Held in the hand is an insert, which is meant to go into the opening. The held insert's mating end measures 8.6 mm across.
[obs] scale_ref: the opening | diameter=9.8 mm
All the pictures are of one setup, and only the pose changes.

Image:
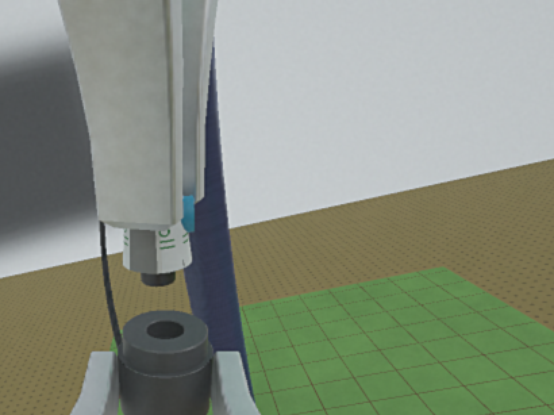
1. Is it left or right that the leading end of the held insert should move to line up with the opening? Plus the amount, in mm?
1.7 mm right

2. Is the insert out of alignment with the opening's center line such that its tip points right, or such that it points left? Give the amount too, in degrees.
3 degrees right

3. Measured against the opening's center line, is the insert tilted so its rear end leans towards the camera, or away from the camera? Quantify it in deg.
1 degree away

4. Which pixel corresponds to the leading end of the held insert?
x=158, y=280

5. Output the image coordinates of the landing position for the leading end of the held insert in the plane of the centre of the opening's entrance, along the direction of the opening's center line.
x=158, y=326

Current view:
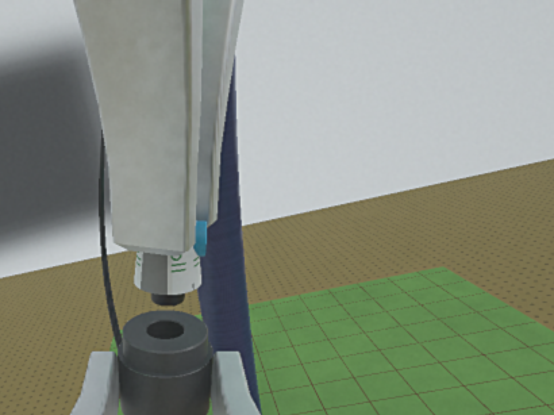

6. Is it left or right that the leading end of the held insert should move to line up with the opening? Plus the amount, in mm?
0.6 mm left

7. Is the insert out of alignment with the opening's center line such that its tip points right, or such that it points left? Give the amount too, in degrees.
0 degrees

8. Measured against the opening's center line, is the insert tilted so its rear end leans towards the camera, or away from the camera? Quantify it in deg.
0 degrees

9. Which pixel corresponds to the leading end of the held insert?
x=167, y=299

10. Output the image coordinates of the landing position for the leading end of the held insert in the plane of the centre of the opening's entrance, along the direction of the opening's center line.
x=167, y=325

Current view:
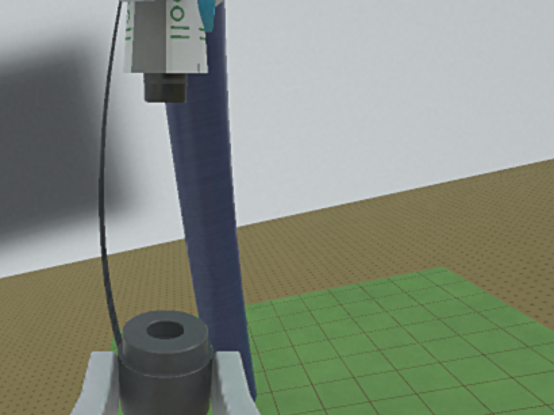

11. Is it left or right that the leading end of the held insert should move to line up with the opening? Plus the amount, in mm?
0.0 mm

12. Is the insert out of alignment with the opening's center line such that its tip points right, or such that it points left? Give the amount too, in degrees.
0 degrees

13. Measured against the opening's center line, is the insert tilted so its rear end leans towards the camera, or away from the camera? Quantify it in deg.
0 degrees

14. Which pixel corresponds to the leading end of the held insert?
x=165, y=101

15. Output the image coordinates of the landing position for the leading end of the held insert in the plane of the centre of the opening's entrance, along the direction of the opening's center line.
x=165, y=328

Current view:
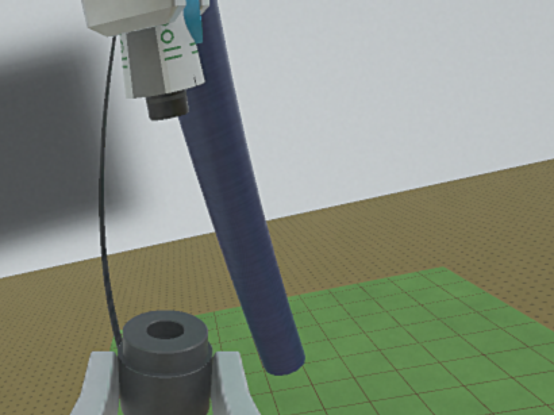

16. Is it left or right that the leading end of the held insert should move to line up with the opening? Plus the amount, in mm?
0.8 mm left

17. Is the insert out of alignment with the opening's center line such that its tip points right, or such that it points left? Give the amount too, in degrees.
10 degrees right

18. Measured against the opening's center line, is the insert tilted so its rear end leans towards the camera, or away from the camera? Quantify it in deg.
3 degrees towards

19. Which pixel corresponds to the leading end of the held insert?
x=169, y=116

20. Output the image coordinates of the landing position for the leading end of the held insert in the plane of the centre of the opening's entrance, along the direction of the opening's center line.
x=168, y=321
